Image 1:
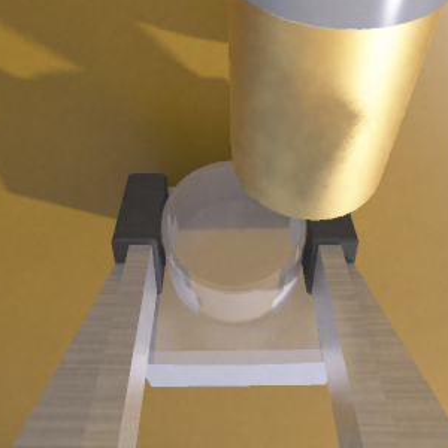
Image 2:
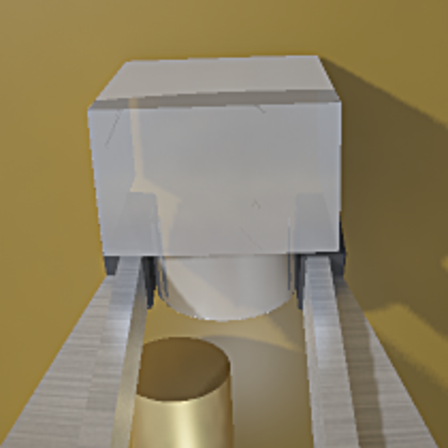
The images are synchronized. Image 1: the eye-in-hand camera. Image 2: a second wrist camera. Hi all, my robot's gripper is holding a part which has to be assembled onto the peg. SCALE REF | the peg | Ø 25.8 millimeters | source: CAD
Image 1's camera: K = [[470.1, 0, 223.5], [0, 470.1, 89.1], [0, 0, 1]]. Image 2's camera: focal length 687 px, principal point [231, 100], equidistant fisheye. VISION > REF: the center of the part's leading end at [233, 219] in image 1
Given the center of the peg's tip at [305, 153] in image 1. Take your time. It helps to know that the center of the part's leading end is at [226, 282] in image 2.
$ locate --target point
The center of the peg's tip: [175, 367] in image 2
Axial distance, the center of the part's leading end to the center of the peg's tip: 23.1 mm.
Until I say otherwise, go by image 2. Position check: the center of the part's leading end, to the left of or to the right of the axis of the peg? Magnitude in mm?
12.8 mm right
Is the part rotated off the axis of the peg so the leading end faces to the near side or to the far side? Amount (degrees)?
0°
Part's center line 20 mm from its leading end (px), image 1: [234, 261]
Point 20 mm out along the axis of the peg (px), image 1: [296, 212]
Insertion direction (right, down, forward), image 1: [-0.03, -0.71, -0.71]
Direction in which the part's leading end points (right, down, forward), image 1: [-0.03, -0.70, -0.71]
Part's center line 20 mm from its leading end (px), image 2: [223, 199]
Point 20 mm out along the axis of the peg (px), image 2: [169, 296]
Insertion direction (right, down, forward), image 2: [0.03, 0.96, 0.26]
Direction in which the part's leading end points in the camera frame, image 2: [0.04, 0.96, 0.26]
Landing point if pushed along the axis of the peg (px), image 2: [230, 366]
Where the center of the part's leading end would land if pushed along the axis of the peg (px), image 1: [231, 152]
